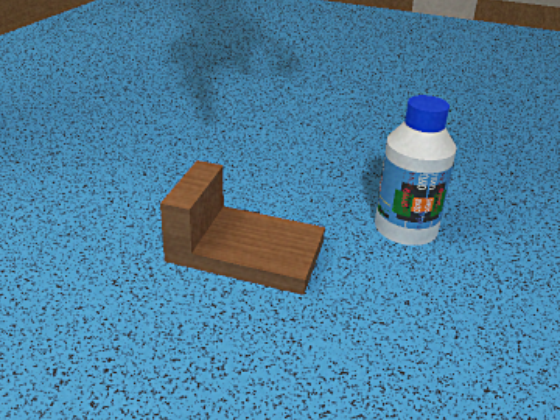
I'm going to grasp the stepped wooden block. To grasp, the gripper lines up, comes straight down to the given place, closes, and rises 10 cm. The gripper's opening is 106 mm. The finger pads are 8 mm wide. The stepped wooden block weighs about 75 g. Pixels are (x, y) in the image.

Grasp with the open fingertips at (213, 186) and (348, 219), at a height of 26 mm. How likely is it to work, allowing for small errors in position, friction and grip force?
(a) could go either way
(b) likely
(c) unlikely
c
